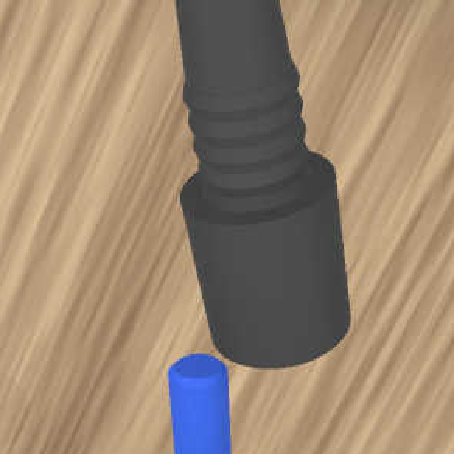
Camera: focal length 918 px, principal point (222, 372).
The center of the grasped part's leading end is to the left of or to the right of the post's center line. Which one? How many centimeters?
1.06 cm right

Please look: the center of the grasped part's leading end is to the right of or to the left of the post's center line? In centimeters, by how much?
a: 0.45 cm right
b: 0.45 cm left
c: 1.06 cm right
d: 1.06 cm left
c

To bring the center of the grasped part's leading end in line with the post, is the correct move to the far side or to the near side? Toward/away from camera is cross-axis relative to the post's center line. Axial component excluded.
near side

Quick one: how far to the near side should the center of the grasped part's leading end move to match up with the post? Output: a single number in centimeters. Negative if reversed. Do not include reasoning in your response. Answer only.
0.54

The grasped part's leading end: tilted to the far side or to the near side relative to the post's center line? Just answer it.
far side

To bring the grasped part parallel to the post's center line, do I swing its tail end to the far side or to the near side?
far side

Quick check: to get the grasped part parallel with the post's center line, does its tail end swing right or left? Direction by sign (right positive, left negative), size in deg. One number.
8

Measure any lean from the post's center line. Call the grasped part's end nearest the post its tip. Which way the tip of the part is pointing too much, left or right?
It points too much to the right.

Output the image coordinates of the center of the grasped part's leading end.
(280, 325)

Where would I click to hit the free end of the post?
(197, 366)

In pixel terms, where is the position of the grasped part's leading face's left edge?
(211, 335)

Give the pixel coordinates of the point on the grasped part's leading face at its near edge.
(285, 369)

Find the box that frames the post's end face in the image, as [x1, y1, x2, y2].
[174, 353, 220, 378]

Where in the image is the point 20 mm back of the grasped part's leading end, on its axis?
(257, 186)

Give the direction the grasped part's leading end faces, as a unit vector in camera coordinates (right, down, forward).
[0.17, 0.77, 0.62]

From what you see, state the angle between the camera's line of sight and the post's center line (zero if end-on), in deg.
58

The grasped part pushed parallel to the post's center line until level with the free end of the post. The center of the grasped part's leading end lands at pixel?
(280, 341)

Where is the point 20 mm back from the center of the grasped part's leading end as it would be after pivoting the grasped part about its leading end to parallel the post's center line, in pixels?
(280, 175)
